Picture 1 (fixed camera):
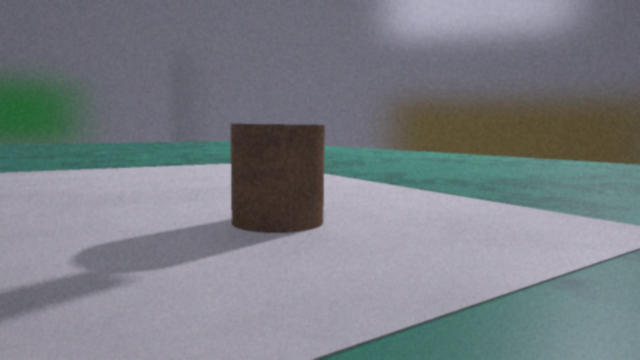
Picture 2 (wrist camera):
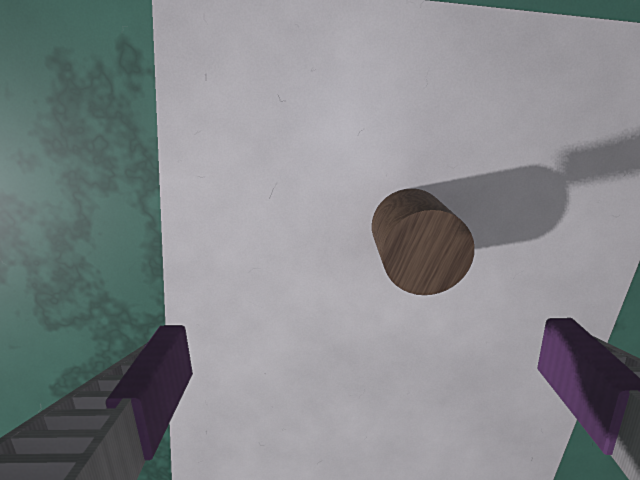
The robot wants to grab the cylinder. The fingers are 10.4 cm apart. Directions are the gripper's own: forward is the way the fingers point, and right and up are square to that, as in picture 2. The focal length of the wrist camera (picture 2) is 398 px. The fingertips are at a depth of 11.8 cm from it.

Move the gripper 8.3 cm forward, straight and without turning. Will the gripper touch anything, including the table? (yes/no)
yes
